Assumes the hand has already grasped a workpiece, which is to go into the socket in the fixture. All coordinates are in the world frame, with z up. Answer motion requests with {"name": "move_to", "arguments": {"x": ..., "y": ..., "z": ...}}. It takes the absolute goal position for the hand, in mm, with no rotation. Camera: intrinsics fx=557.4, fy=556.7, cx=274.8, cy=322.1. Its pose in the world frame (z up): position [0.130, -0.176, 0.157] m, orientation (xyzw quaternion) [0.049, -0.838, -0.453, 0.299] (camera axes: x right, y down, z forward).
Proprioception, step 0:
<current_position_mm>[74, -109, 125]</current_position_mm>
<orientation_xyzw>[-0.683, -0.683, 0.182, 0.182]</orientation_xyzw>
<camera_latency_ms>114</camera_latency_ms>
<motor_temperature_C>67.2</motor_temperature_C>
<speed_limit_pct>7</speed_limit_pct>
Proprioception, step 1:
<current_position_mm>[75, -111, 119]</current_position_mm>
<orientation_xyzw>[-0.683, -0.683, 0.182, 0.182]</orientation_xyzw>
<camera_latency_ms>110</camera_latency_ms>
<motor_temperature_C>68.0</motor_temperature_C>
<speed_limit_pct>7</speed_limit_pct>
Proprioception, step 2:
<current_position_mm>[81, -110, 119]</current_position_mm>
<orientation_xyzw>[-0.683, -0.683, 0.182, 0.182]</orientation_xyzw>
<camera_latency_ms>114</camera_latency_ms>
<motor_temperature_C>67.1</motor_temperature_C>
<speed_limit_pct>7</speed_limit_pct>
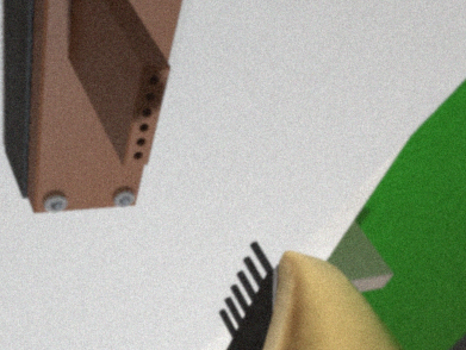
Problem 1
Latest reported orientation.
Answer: [-0.683, -0.683, 0.182, 0.182]
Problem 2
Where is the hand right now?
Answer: [81, -110, 119]
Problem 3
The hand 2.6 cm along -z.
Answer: {"name": "move_to", "arguments": {"x": 81, "y": -110, "z": 93}}
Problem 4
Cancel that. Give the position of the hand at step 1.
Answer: [75, -111, 119]
